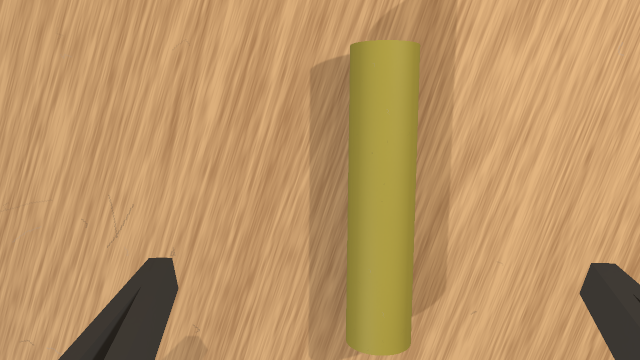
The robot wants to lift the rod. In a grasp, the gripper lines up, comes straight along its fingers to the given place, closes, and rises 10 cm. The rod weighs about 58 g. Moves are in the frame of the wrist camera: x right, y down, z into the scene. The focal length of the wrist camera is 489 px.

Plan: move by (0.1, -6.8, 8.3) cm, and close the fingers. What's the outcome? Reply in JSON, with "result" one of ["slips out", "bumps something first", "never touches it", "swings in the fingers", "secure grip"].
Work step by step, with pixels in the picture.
Open fingertips: (244, 42) and (462, 43)
Their height above the table: 2.2 cm
Way in: clear.
The fingers overlap it by 0.6 cm from their tips.
They meet a corner or a slope.
That's too steep for friction to hold.
Answer: {"result": "slips out"}
